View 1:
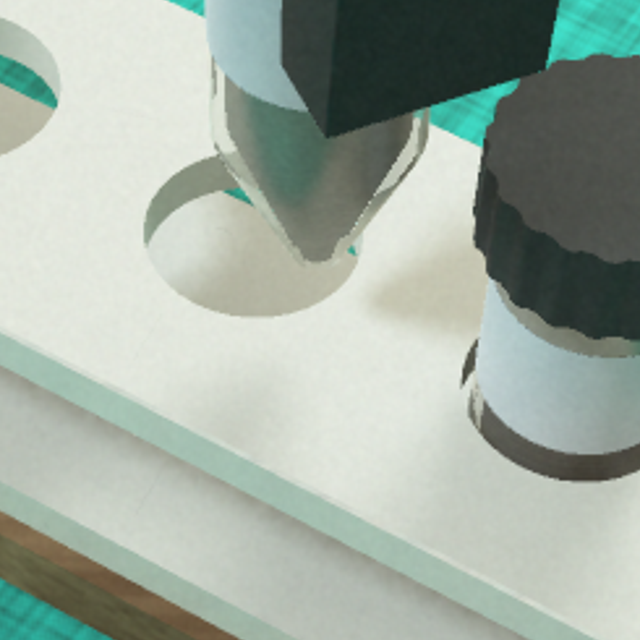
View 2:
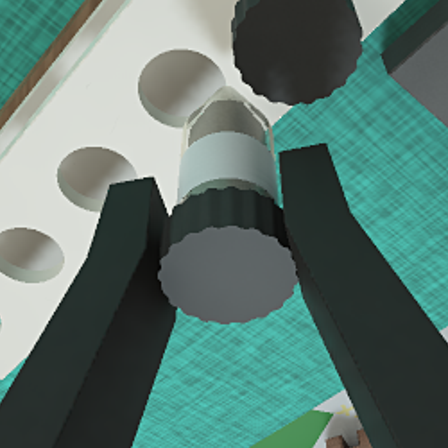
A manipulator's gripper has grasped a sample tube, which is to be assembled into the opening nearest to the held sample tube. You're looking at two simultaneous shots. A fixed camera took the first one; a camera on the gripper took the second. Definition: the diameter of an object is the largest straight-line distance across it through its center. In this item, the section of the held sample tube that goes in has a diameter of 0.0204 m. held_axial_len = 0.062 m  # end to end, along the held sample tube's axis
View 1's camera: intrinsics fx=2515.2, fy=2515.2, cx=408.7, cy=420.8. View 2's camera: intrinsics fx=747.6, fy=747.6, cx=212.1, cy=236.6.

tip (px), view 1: (316, 250)
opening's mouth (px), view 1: (253, 232)
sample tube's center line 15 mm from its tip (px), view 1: (319, 146)
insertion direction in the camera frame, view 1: [-0.08, 0.59, 0.80]
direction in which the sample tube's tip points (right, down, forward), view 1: [-0.04, 0.60, 0.80]
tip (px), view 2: (227, 95)
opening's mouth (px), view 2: (182, 90)
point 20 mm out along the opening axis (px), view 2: (179, 132)
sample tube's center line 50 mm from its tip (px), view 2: (227, 234)
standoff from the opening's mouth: 9.6 mm
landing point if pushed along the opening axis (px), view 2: (226, 75)
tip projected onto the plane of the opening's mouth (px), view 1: (311, 312)

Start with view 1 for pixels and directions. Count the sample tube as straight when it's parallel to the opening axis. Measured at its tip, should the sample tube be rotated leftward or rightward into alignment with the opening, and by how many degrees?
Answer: Leftward, 2.2°

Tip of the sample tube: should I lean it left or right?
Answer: Left.

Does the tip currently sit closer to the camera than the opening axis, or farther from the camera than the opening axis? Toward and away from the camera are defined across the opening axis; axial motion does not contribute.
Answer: closer

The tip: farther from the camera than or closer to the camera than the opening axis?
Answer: closer

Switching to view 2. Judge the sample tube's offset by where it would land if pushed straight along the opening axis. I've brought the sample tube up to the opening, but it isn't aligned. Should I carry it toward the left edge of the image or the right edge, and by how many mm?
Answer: The left edge, 11.1 mm

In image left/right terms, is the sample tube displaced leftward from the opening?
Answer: No

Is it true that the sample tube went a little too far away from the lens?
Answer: No

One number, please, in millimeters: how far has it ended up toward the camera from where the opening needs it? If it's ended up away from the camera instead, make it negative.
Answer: +4.5 mm
